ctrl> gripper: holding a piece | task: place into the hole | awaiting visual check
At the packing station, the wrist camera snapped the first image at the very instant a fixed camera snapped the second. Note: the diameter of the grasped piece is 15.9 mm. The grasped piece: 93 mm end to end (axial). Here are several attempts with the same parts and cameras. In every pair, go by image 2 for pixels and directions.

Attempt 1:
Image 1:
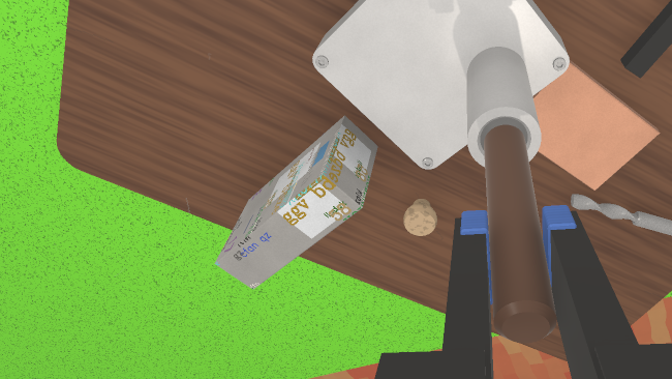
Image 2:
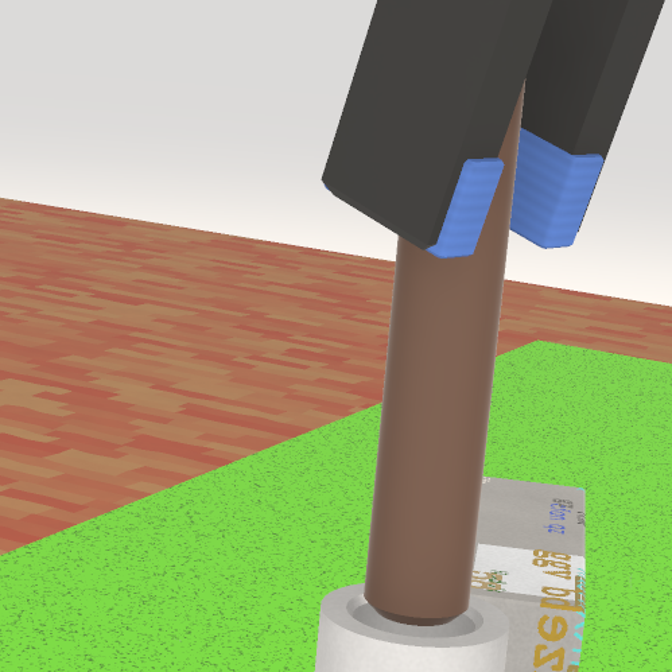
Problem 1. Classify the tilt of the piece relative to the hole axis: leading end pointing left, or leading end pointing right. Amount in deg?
0 degrees

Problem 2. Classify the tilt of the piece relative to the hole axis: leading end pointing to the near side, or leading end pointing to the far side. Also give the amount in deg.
0 degrees

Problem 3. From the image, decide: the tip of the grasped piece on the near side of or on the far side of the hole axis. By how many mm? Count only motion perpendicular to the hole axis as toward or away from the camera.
0.0 mm

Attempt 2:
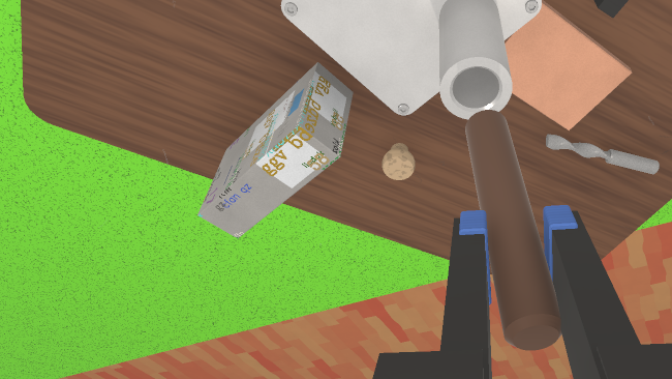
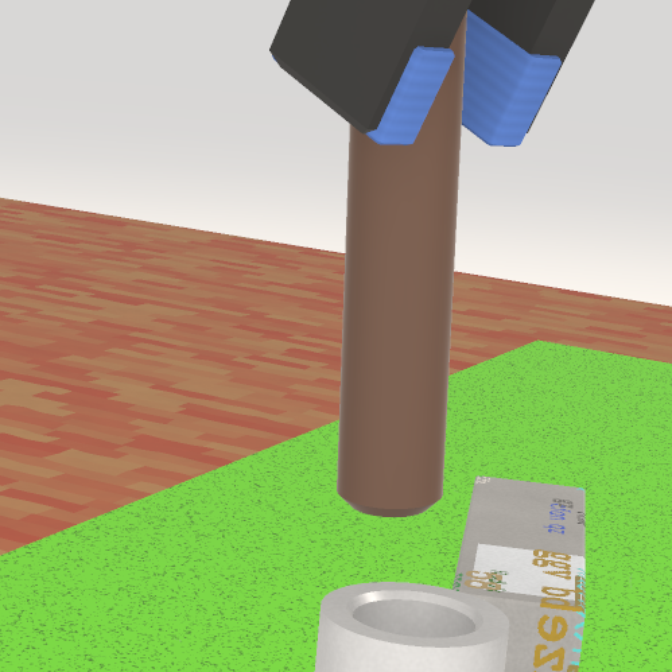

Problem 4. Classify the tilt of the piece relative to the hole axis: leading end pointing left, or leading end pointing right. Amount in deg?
Right, 3 degrees

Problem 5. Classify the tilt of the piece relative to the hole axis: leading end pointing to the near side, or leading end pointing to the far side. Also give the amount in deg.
Far side, 3 degrees

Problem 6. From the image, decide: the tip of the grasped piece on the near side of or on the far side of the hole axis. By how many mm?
Far side, 1.3 mm

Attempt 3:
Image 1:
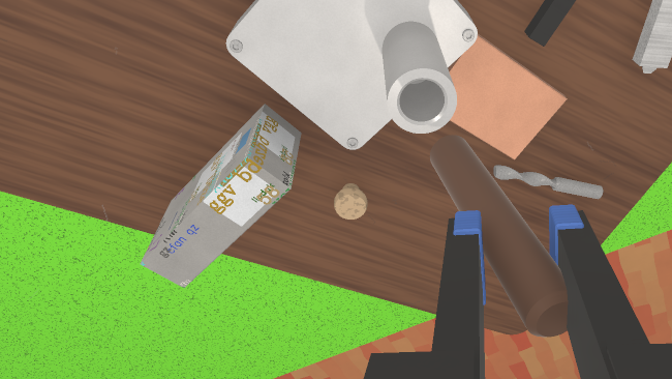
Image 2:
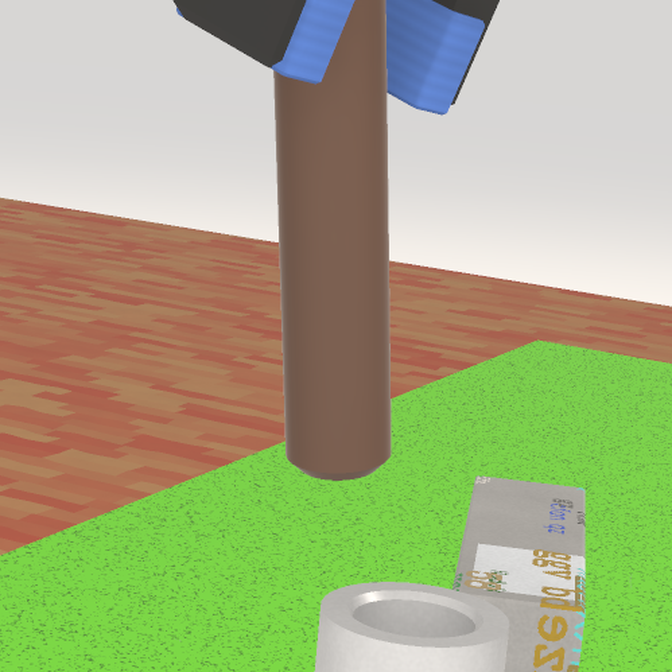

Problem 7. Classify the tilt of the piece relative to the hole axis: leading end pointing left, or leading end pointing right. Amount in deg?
Right, 6 degrees

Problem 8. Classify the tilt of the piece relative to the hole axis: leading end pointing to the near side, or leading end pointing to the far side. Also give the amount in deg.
Far side, 8 degrees

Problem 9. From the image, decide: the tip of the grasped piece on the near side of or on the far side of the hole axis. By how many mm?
Far side, 2.7 mm

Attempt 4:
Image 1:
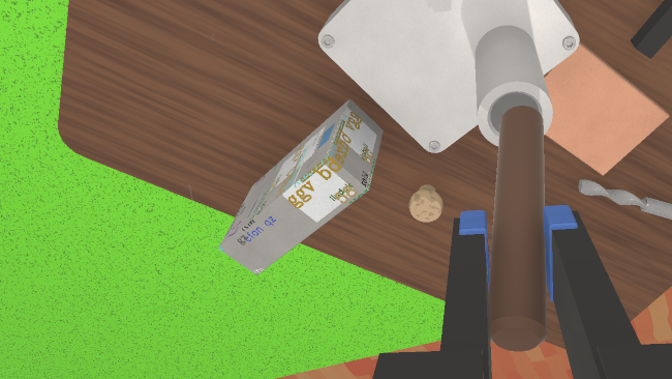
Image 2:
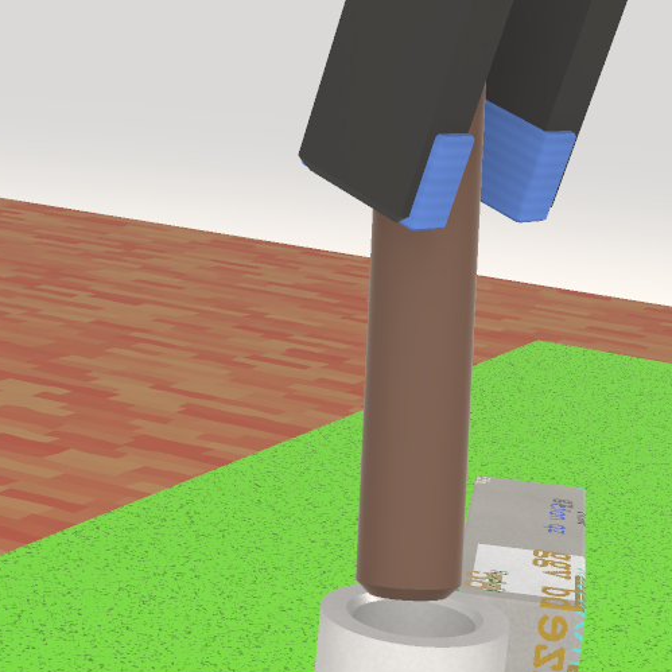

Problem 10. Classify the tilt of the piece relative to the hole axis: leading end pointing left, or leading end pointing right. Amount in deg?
Right, 3 degrees

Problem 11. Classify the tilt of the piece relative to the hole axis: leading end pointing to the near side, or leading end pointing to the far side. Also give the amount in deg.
Near side, 10 degrees

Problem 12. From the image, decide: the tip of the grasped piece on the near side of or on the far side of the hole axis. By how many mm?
Near side, 1.9 mm

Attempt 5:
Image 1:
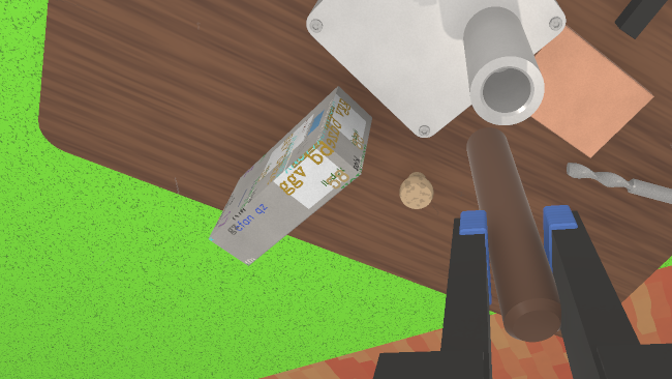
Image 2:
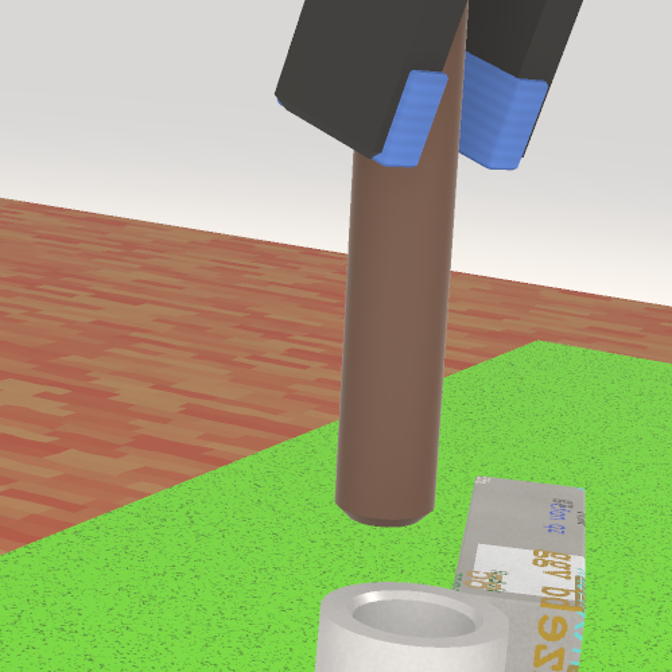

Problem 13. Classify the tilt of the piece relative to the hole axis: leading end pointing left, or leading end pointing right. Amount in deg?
Right, 2 degrees

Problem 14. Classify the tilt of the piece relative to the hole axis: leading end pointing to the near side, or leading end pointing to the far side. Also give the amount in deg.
Far side, 3 degrees

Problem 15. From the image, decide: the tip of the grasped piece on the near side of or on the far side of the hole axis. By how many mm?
Far side, 17.5 mm

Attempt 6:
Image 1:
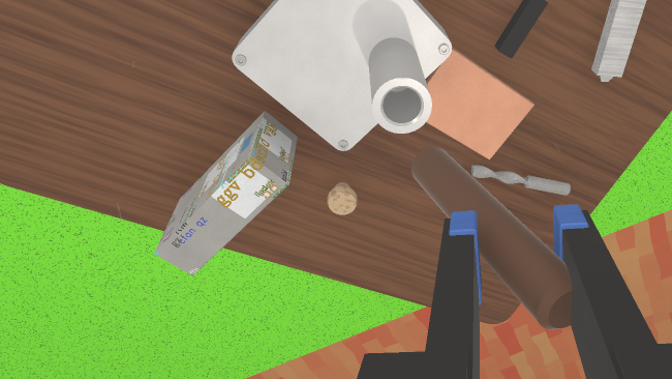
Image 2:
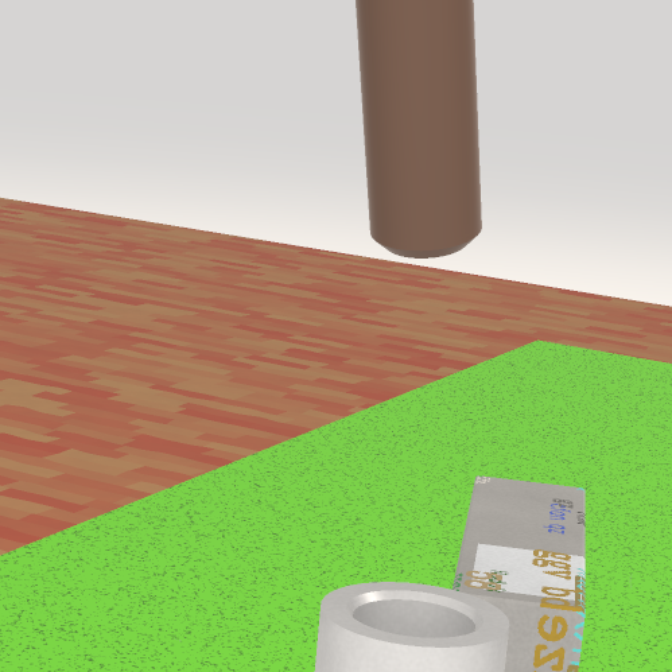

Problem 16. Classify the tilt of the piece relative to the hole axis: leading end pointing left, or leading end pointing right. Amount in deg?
Right, 8 degrees

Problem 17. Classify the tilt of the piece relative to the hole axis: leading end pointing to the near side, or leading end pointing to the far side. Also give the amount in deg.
Far side, 14 degrees

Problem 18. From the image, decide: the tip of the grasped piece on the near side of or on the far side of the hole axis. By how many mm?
Near side, 4.6 mm
